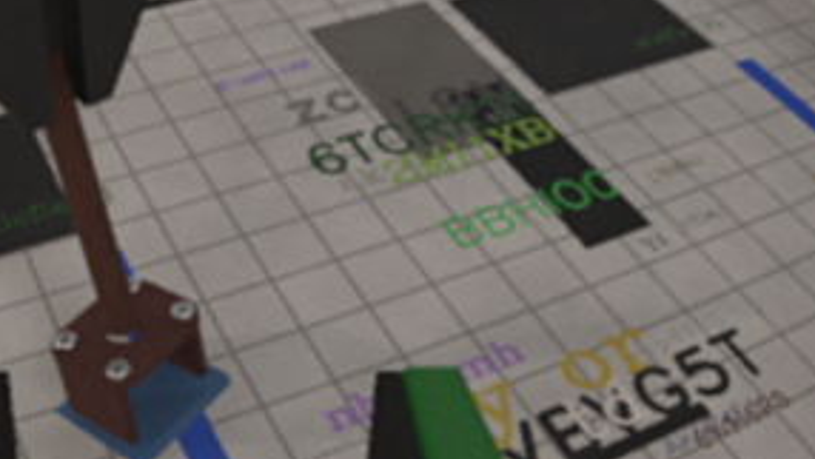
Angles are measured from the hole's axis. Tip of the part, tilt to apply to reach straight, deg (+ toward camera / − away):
-10.0°
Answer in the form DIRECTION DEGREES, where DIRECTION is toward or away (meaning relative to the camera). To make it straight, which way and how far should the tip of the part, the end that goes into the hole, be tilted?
away 10.0
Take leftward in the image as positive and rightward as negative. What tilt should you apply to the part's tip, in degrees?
3.3°
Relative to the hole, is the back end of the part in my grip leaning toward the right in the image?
No
